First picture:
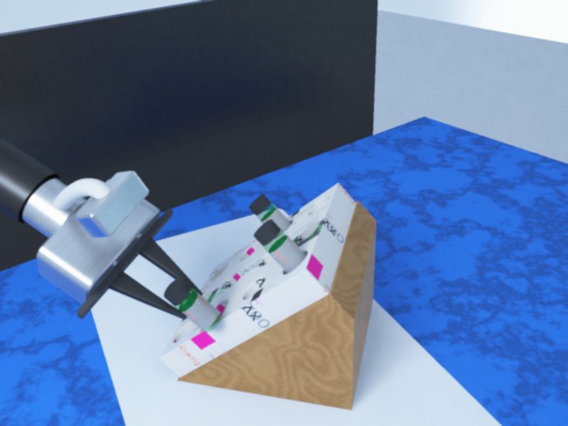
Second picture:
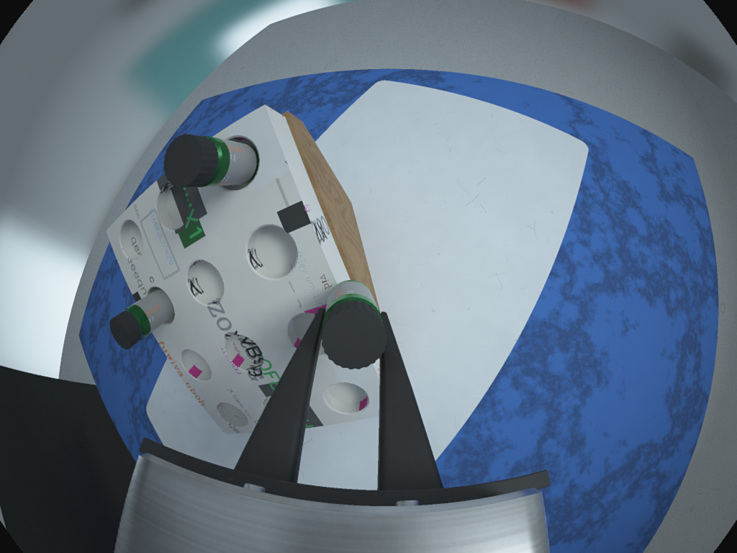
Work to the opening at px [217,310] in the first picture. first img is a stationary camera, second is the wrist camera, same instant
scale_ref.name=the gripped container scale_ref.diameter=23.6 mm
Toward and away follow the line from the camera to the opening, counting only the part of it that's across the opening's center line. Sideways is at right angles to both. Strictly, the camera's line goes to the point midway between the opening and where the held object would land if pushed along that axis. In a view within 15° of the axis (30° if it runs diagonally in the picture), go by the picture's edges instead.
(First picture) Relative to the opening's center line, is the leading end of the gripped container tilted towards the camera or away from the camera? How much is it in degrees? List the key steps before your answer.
If it were straight, the gripped container would be seen about 74° from end-on
It's seen about 61° from end-on
Its rear end leans 74 - 61 = 13° towards the camera, so its leading end points away from the camera
Final answer: away, 13°
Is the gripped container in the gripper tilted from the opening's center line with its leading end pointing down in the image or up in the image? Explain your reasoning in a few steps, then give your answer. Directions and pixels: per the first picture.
Leading end at (213, 322)
50 mm back along its center line: (176, 291)
If it were straight, that would be at (176, 286)
The difference has a component of 3.0 px down in the image
At about 1.12 px/mm, that's 3.0 / 1.12 = 2.7 mm
Its rear end leans asin(2.7 / 50) = 3° that way, so its leading end points up in the image
Final answer: up
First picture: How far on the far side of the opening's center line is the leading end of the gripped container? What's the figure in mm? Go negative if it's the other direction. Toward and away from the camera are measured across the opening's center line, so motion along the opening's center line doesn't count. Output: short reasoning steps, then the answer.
The first picture: leading end at (213, 322), opening at (217, 310)
The second picture: leading end at (350, 301), opening at (310, 336)
Let g be the gap along the axis, d the offset away from the first picture's camera, and s the offset downward in the first picture
s ≈ 11.3 mm
In the first picture it looks -5.5 mm out along the axis: 0.96 g + 0.27 d = -5.5
In the second picture it looks -25.5 mm out along the axis: 0.57 g + 0.82 d - 0.01 s = -25.5
Solving: g = 3.7 mm, d = -33.5 mm
Final answer: -33.5
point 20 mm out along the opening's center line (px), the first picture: (203, 296)
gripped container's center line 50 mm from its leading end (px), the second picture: (353, 335)
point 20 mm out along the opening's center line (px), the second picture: (301, 355)
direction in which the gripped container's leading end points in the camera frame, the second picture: [-0.09, -0.17, 0.98]
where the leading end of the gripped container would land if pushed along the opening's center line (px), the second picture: (351, 298)
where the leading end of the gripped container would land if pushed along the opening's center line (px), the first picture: (215, 325)
